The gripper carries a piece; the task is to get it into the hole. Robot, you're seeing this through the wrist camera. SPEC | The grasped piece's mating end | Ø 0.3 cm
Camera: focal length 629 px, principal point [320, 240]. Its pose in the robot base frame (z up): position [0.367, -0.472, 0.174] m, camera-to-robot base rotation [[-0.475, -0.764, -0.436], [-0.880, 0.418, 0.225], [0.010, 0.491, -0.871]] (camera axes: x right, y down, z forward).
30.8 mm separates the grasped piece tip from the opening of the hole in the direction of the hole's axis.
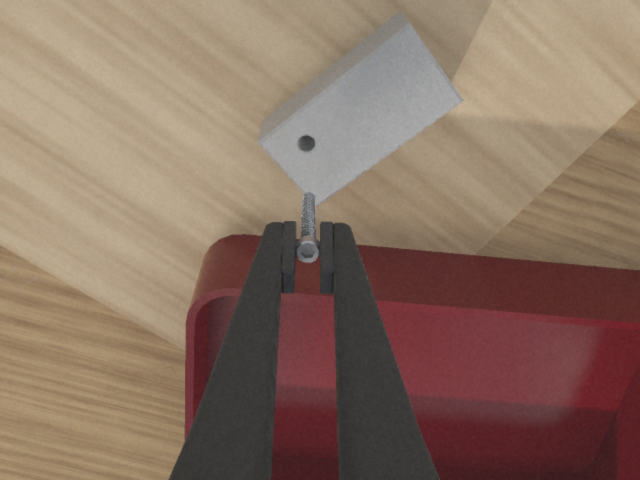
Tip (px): [308, 197]
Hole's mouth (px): [306, 144]
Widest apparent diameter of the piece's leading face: 13 px
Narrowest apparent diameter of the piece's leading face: 12 px
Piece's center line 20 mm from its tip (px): [308, 240]
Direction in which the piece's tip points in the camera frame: [-0.01, -0.47, 0.88]
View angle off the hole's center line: 21°
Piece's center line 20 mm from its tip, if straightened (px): [308, 242]
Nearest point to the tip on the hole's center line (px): [305, 194]
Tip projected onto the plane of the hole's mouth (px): [309, 147]

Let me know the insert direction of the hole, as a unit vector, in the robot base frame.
[0.00, 0.00, -1.00]

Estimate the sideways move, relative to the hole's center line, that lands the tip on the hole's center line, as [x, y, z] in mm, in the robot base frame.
[1.1, 0.3, 0.0]

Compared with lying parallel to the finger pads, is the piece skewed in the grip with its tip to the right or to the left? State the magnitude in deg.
0°

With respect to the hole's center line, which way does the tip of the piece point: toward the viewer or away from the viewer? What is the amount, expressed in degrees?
Away, 1°

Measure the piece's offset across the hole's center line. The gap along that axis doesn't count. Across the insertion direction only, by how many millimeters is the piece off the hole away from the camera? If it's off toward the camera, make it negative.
+1 mm

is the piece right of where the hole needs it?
yes

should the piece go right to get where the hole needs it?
no

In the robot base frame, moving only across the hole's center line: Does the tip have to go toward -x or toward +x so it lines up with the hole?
+x
